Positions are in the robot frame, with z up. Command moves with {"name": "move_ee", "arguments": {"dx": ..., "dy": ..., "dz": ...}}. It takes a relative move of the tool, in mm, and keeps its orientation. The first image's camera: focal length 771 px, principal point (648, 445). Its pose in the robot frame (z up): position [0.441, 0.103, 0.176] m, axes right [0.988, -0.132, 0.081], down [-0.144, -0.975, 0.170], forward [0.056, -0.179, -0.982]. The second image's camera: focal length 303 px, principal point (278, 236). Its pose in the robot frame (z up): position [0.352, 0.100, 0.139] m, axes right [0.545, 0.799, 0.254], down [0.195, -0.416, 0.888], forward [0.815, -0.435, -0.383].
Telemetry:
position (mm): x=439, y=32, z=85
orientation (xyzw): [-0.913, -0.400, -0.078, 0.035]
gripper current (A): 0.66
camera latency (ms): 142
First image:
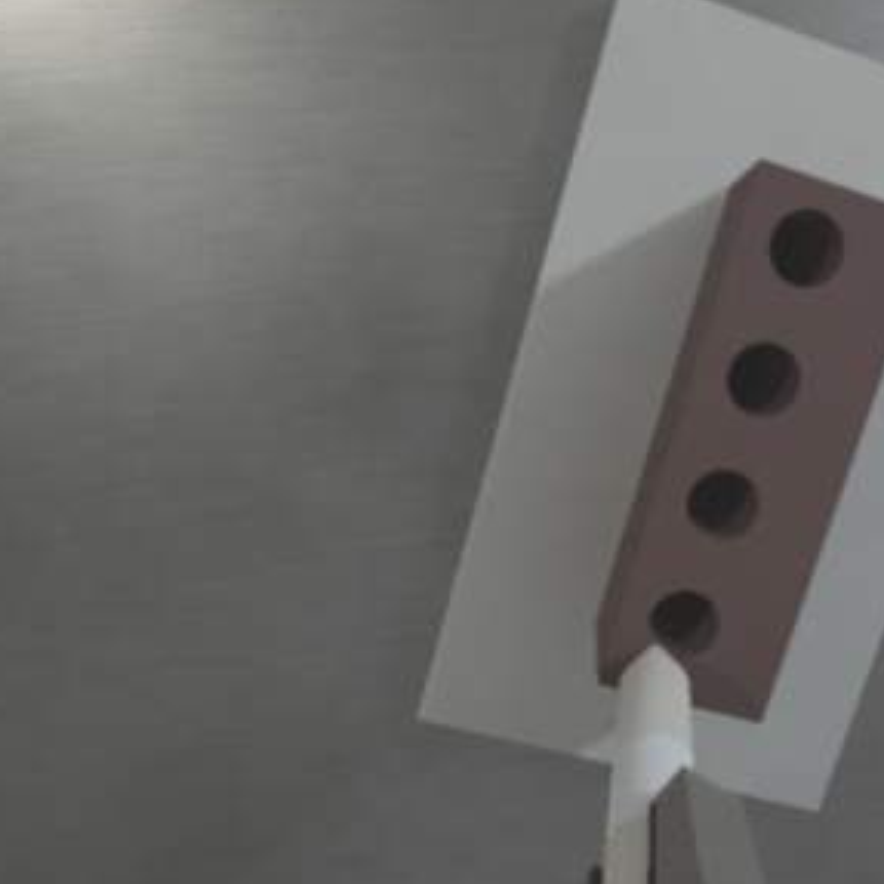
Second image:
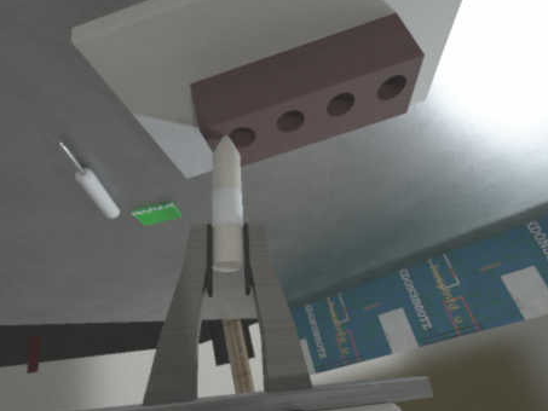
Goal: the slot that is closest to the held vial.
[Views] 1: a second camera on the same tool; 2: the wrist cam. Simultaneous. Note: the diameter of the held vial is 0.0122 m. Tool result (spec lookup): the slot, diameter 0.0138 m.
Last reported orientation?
[-0.913, -0.400, -0.078, 0.035]
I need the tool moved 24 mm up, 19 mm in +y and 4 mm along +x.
{"name": "move_ee", "arguments": {"dx": 4, "dy": 19, "dz": 24}}
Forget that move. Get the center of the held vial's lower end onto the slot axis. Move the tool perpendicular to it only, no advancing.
{"name": "move_ee", "arguments": {"dx": 6, "dy": 4, "dz": 0}}
